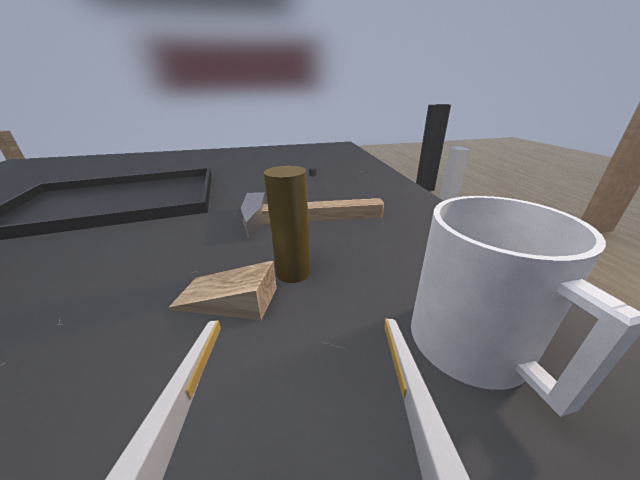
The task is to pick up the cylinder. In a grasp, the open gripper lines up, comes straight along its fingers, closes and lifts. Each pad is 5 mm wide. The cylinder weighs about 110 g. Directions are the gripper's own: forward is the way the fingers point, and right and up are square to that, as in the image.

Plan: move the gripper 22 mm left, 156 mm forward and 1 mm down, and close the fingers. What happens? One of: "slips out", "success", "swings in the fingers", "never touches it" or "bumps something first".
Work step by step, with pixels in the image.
Open fingertips: (250, 198) and (326, 197)
Their height above the table: 84 mm
Way in: clear.
The fingers overlap it by 22 mm from their tips.
Width at the pads: 36 mm
Once gripped, the pads press on it head-on.
Weight: about 110 g
Center of mass: (289, 226)
The pads can hold that.
Answer: success

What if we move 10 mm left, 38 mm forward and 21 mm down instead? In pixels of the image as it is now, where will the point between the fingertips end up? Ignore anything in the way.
(290, 301)

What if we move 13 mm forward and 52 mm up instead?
(296, 197)

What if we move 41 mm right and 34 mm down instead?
(388, 372)

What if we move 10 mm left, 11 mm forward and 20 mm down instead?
(284, 335)

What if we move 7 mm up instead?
(301, 311)

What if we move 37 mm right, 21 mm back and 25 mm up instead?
(412, 316)

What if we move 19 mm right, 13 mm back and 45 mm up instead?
(354, 248)

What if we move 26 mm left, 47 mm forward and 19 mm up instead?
(259, 233)
